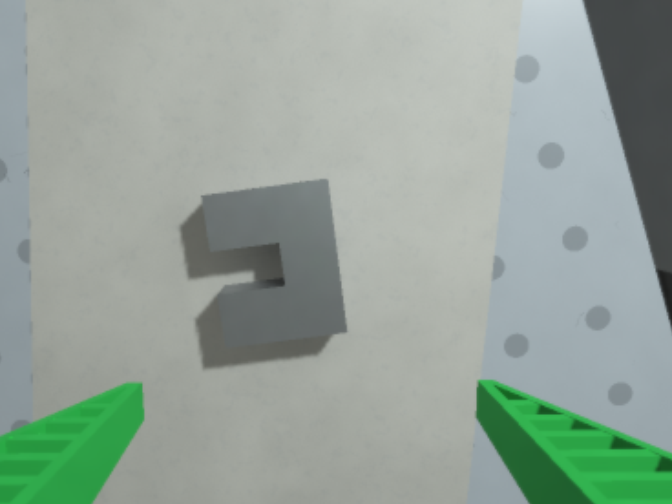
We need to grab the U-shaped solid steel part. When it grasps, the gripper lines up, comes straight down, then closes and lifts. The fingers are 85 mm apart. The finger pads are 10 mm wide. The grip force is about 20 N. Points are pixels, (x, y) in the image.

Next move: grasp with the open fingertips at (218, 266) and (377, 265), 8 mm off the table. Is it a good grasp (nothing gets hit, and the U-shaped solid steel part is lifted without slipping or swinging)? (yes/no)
yes
